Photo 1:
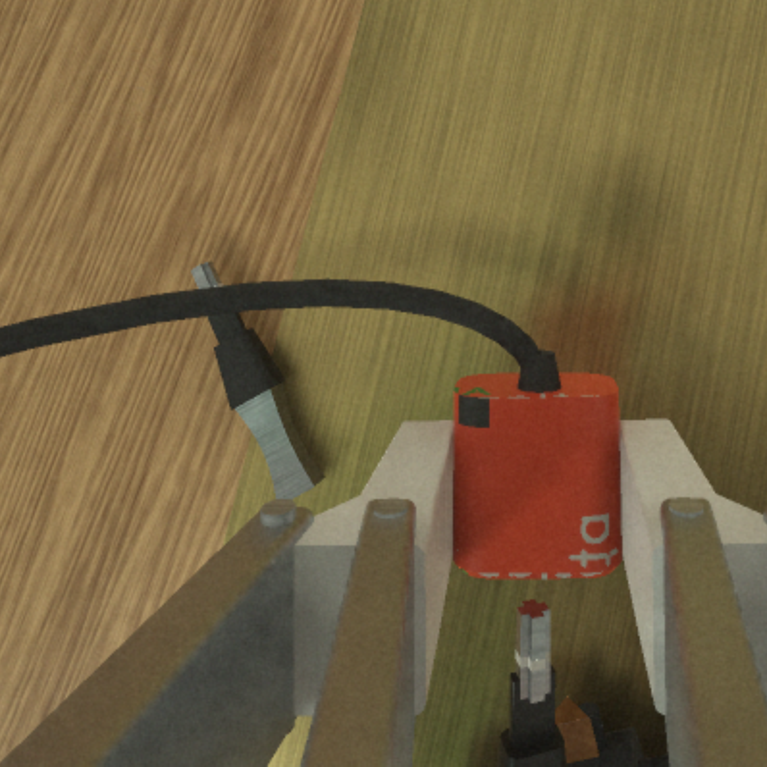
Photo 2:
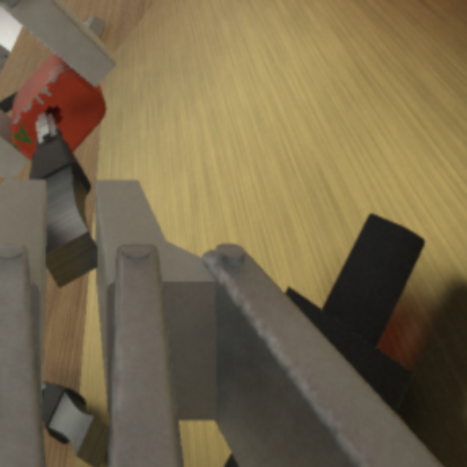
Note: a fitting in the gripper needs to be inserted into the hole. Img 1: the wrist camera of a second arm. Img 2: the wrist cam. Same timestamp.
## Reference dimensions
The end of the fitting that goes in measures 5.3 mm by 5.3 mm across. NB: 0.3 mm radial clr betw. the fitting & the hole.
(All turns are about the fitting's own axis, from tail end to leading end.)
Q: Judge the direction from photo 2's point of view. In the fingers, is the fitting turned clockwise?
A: No

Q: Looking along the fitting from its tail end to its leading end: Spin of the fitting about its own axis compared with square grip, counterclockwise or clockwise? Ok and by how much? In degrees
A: 27° counterclockwise

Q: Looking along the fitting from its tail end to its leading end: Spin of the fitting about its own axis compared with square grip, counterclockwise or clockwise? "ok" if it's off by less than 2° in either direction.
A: Counterclockwise

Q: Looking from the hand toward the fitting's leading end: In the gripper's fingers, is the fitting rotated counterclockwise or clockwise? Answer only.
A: Counterclockwise
